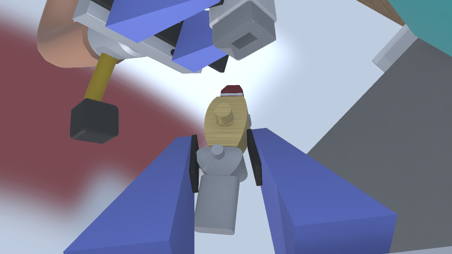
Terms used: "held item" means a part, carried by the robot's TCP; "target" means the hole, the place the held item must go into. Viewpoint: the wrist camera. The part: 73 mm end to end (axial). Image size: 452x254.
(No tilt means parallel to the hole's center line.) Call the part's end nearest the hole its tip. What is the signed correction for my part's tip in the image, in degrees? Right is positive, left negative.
-8.3°

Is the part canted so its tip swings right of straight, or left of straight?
Right

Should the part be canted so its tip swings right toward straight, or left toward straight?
Left

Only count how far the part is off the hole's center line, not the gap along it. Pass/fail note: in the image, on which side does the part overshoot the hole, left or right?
Left

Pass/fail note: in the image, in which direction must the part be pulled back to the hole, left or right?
Right

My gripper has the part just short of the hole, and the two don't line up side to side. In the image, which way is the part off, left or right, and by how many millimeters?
Left, 6.8 mm

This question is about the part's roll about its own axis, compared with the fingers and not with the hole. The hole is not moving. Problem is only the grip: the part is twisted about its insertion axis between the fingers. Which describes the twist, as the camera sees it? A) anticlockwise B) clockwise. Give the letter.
A

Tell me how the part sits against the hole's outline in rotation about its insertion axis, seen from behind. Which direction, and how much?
Clockwise, 32.4 degrees

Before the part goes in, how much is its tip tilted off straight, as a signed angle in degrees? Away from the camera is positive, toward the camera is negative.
+11.7°

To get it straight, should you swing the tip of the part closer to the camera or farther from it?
closer

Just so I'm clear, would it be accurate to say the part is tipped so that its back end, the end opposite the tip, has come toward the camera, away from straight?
Yes

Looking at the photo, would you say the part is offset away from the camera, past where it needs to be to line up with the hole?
Yes

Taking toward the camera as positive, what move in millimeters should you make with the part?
14.6 mm
